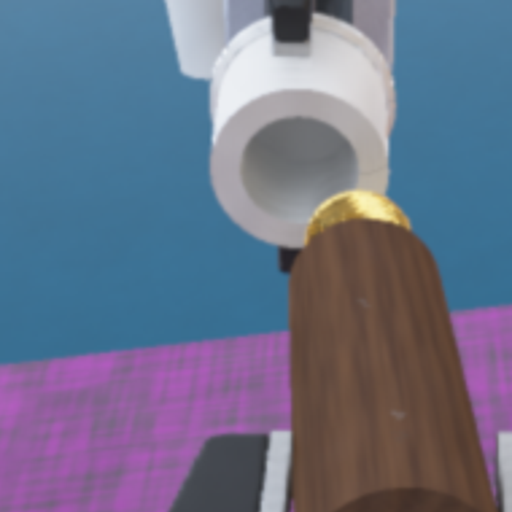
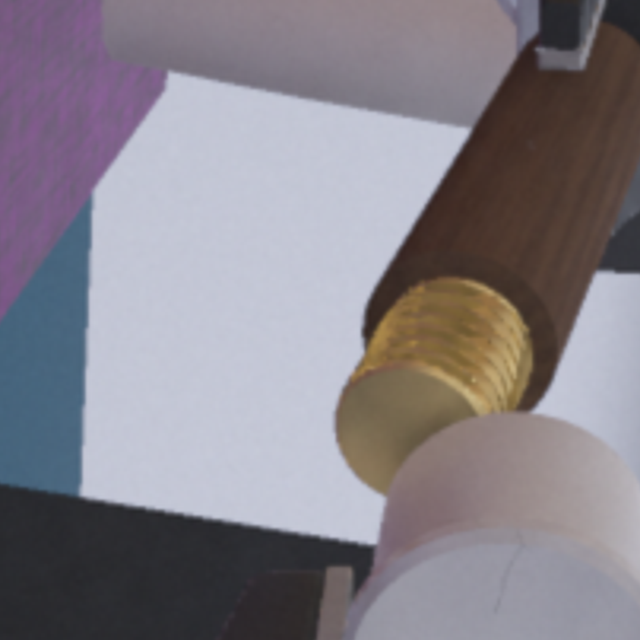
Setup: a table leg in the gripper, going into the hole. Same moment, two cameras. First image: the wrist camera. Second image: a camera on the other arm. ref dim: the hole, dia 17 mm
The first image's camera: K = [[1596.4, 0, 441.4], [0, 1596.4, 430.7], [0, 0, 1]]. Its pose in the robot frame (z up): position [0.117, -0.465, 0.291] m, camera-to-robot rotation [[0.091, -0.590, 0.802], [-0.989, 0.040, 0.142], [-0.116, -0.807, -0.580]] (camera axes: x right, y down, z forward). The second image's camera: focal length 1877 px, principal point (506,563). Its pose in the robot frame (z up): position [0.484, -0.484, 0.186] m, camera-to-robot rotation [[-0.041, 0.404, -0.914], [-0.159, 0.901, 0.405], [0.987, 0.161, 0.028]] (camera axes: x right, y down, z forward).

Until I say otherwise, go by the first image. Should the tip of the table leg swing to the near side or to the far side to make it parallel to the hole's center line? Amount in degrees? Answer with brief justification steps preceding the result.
If it were straight, the table leg would be seen about 30° from end-on
It's seen about 20° from end-on
Its tail end leans 30 - 20 = 10° to the near side, so its tip points to the far side
Final answer: Near side, 10°
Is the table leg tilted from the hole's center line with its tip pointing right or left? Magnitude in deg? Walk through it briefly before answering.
Tip at (358,240)
50 mm back along its center line: (377,387)
If it were straight, that would be at (361,450)
The difference has a component of 14.5 px right
At about 8.41 px/mm, that's 14.5 / 8.41 = 1.7 mm
Its tail end leans asin(1.7 / 50) = 2° that way, so its tip points left
Final answer: Left, 2°
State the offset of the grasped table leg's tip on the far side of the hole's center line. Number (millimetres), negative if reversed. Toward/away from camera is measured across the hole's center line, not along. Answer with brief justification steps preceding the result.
The first image: tip at (358,240), hole at (299,170)
The second image: tip at (411,438), hole at (515,531)
Let g be the gap along the axis, d the offset away from the first image's camera, and s the offset to the right in the first image
s ≈ 8.6 mm
In the first image it looks 9.4 mm out along the axis: 0.47 g + 0.88 d - 0.04 s = 9.4
In the second image it looks 8.1 mm out along the axis: 0.51 g - 0.06 d + 0.86 s = 8.1
Solving: g = 2.5 mm, d = 9.7 mm
Final answer: 9.7
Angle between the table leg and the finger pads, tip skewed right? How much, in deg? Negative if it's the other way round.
-4
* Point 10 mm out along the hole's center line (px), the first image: (298,205)
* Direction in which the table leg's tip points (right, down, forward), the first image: [-0.09, -0.45, 0.89]
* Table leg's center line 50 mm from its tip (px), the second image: (519,223)
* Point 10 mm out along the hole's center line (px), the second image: (518,479)
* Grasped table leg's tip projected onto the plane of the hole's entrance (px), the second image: (409,451)
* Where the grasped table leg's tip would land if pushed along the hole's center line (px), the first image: (358,231)
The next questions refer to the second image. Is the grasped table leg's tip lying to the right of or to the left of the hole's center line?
Left
